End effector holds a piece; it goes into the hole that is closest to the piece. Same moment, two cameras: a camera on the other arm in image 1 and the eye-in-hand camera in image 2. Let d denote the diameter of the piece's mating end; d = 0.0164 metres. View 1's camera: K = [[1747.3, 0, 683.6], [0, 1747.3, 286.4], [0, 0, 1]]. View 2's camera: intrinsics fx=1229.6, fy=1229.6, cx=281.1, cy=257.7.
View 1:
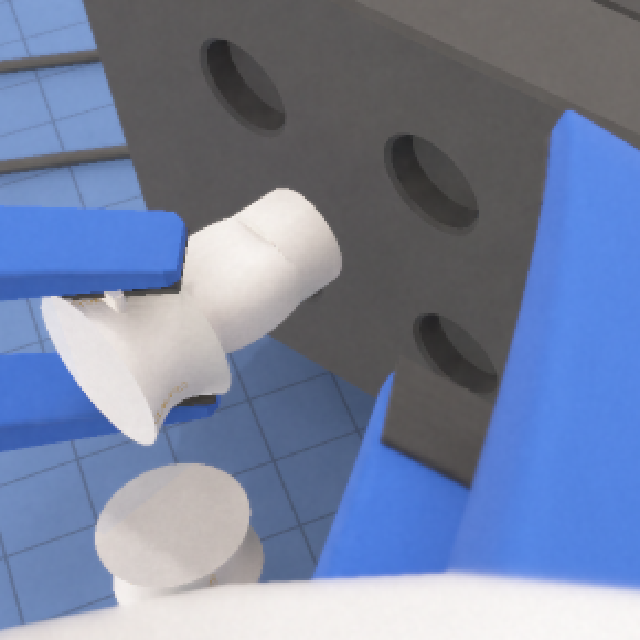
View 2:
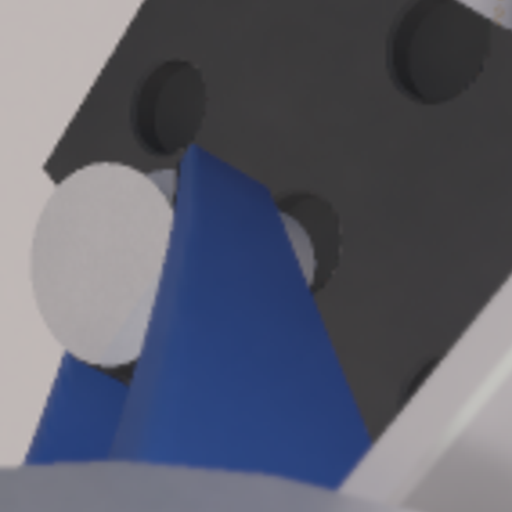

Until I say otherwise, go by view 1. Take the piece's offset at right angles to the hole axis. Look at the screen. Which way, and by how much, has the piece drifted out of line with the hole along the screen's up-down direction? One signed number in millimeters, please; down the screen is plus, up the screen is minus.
-6.5 mm
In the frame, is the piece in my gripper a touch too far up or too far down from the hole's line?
up
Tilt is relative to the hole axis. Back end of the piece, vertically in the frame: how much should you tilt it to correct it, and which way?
5.9°, down
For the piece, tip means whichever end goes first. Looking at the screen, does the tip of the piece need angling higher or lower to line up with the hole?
Higher
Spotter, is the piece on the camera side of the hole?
No
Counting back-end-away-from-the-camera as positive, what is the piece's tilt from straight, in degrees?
3.6 degrees
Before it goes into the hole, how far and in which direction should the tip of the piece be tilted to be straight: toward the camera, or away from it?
3.6° away from the camera
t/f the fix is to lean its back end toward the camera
true
